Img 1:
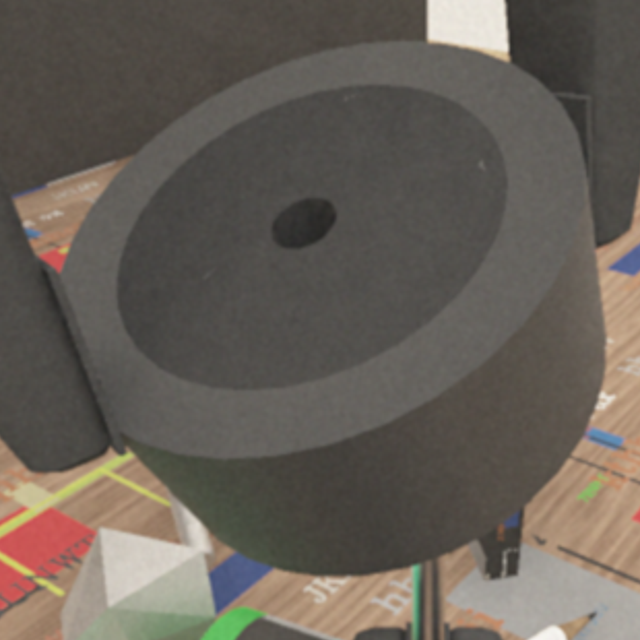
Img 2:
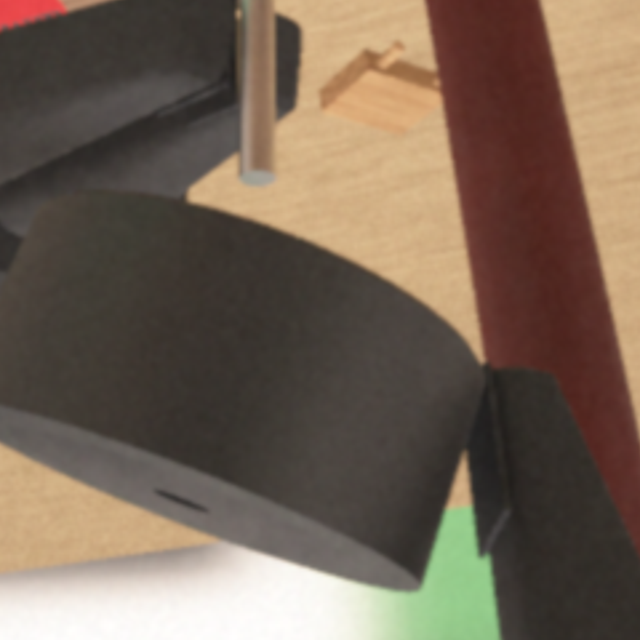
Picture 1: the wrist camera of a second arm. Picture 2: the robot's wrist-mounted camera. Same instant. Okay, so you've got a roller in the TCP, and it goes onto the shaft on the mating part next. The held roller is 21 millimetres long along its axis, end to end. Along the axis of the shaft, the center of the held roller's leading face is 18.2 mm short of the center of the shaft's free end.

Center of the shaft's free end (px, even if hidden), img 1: (429, 539)
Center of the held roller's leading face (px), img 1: (377, 376)
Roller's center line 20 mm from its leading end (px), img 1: (308, 233)
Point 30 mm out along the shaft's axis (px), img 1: (432, 316)
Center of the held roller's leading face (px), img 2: (256, 304)
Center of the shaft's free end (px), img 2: (257, 178)
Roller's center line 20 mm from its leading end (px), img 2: (185, 489)
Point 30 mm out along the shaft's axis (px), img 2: (259, 436)
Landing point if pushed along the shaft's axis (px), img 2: (255, 144)
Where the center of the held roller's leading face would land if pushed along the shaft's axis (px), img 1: (382, 498)

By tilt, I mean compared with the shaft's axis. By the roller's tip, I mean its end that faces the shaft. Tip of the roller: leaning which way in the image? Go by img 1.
Right

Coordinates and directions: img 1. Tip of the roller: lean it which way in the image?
Left

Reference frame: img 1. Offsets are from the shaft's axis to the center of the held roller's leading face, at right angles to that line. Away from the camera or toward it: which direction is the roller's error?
Away from the camera.

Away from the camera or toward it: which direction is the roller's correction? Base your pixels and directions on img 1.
Toward the camera.

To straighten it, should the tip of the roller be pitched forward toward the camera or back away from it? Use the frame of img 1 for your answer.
The tip should be pitched forward toward the camera.

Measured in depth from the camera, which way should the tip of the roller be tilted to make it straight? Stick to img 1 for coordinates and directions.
Toward the camera

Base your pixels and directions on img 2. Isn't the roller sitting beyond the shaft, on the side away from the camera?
No

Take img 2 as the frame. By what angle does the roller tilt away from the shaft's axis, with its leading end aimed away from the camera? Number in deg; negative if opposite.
-1

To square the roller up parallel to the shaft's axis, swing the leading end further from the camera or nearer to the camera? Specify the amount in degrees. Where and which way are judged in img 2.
Further, 1°
